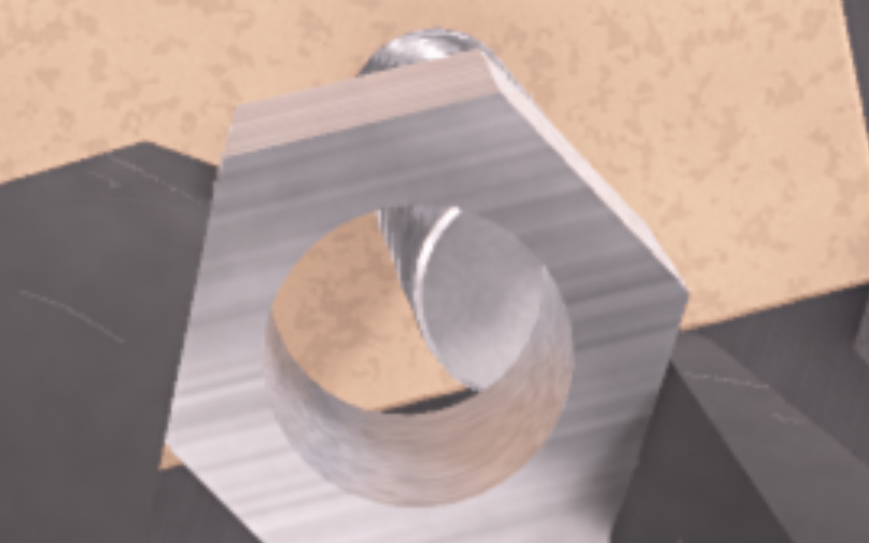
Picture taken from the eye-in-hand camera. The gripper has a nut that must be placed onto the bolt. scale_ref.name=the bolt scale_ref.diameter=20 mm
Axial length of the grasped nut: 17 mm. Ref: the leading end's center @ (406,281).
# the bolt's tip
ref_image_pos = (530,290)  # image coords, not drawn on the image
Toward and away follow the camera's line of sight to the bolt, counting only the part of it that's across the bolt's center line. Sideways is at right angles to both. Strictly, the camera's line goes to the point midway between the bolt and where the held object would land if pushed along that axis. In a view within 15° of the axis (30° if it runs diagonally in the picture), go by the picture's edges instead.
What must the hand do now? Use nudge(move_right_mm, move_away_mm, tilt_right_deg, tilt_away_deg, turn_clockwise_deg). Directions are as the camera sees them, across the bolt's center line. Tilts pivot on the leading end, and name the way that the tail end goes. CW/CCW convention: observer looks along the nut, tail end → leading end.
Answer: nudge(8.5, 9.6, 3, 4, 0)
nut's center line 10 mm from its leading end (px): (413,323)
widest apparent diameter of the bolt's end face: 220 px
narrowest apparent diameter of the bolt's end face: 207 px
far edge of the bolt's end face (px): (573,384)
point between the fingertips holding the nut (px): (410,285)
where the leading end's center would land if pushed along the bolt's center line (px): (388,232)
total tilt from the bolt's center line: 5°
